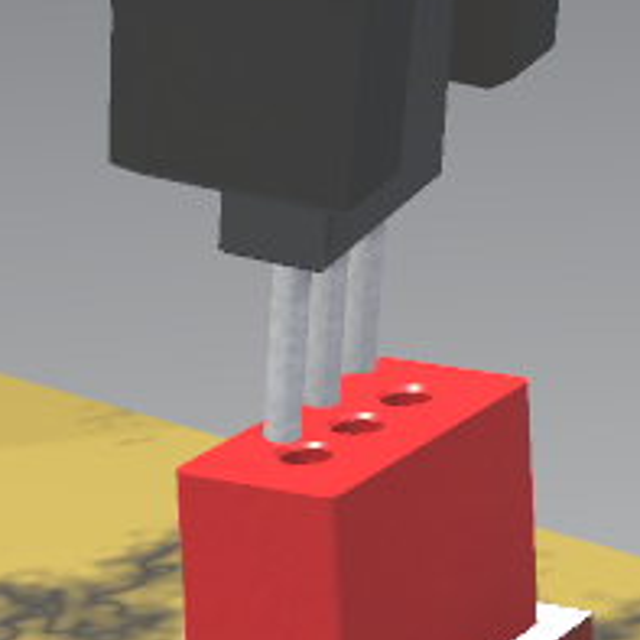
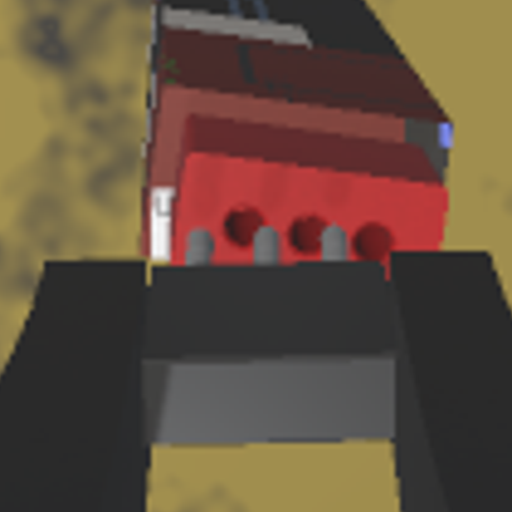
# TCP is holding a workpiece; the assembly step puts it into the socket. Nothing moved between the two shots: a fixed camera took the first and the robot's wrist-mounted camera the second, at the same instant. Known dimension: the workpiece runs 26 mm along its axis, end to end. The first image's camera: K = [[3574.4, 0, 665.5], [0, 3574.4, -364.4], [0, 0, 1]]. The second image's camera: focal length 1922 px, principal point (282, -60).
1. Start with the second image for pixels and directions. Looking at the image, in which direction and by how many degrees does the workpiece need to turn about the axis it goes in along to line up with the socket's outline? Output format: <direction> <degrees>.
clockwise 10
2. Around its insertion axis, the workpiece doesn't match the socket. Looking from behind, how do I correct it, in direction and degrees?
Clockwise by 10°
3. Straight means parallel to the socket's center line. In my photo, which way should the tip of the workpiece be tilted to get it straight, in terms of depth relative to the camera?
Away from the camera
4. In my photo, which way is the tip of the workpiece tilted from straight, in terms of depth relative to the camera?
Toward the camera
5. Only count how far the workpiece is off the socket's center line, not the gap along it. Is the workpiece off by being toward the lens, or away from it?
Toward the lens, 1.3 mm.
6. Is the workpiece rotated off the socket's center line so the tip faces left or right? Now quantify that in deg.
Right, 4°
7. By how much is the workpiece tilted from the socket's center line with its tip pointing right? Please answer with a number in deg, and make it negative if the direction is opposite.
4
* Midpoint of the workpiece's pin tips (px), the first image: (320, 400)
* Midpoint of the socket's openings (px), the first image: (357, 423)
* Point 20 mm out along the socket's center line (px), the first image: (339, 75)
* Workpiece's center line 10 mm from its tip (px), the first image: (332, 230)
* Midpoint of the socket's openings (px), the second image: (309, 236)
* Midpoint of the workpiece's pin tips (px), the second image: (267, 238)
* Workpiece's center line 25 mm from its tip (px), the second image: (270, 397)
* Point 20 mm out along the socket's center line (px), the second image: (331, 314)
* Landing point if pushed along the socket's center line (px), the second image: (265, 230)
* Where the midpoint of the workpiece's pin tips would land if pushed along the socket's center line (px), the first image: (323, 443)
